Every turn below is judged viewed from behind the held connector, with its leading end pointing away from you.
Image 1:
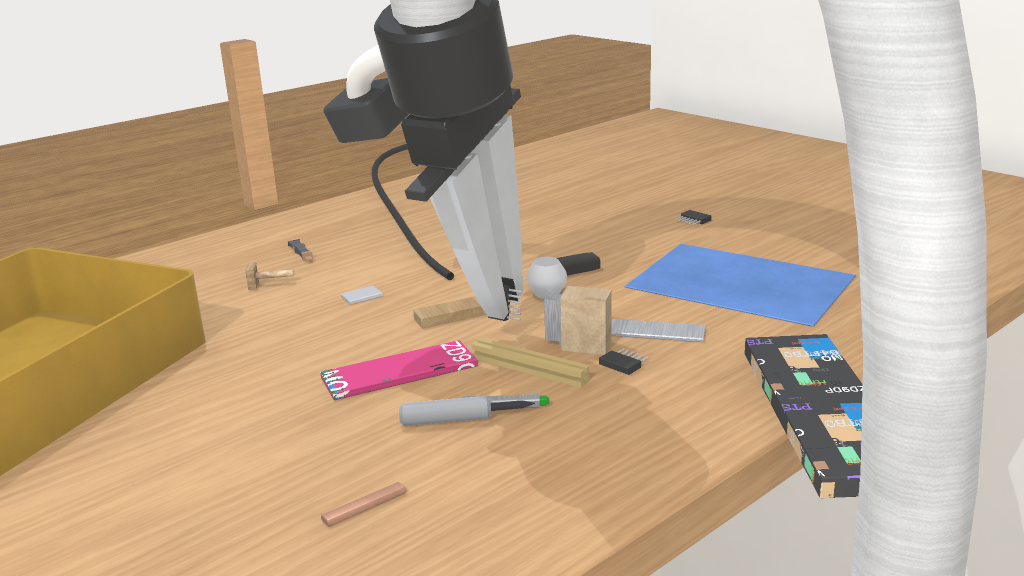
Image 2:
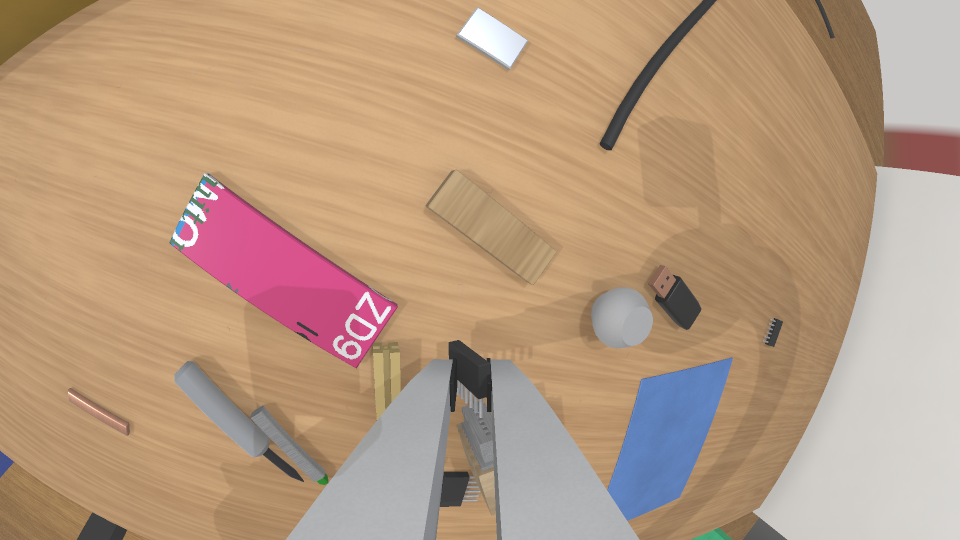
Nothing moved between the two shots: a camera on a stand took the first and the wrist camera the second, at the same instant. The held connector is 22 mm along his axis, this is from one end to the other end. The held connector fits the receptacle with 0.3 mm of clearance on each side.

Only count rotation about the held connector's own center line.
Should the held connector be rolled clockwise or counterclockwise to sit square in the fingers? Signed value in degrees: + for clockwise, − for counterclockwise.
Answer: 29.7

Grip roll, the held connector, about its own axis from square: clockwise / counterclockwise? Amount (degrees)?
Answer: 29.7 degrees counterclockwise
